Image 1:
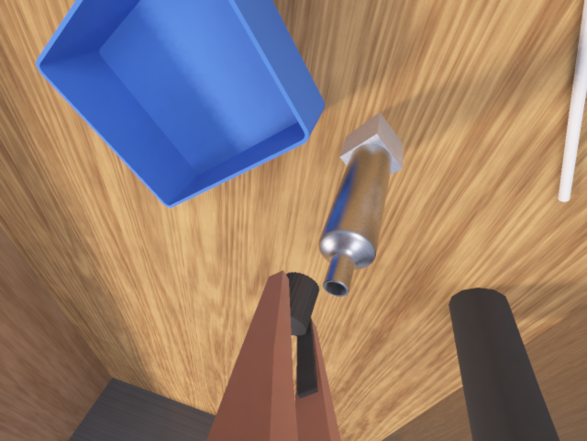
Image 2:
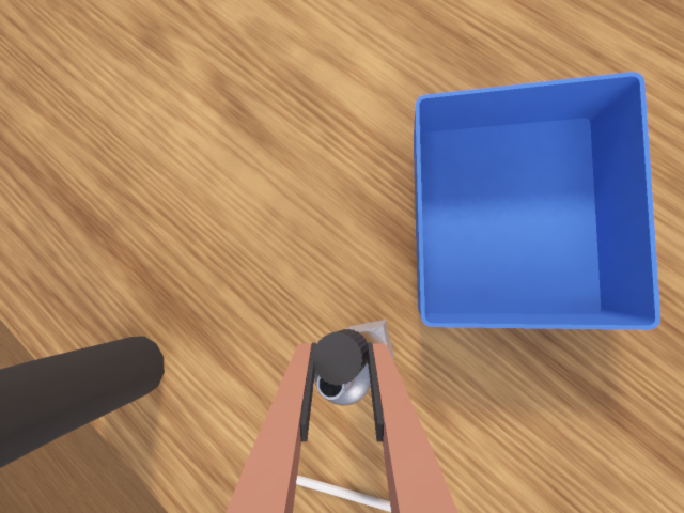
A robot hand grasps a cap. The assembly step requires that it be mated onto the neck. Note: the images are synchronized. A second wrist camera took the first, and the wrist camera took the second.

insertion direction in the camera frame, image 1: [0.33, -0.66, 0.68]
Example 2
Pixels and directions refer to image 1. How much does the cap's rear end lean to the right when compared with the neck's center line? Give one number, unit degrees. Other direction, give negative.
0
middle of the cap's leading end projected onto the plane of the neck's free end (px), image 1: [302, 280]
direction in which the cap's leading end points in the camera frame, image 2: [0.21, 0.15, 0.97]
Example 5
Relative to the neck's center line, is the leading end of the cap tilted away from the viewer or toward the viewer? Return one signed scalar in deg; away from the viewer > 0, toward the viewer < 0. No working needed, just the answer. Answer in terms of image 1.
0
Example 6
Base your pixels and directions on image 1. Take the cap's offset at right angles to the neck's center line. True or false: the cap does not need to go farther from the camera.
True
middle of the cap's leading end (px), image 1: [300, 284]
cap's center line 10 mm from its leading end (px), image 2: [342, 354]
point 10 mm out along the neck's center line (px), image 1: [329, 309]
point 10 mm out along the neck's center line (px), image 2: [323, 390]
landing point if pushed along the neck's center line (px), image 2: [349, 350]
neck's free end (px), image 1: [335, 288]
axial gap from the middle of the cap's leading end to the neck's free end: 0.21 cm
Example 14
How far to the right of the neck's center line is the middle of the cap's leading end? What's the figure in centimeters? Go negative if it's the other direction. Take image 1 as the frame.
-1.48
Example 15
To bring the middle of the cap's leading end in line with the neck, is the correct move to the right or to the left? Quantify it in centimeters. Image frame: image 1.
right, 1.48 cm
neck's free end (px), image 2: [330, 384]
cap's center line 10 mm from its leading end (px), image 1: [293, 303]
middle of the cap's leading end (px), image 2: [348, 351]
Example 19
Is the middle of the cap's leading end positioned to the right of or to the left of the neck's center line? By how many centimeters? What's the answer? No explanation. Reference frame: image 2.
right, 0.75 cm
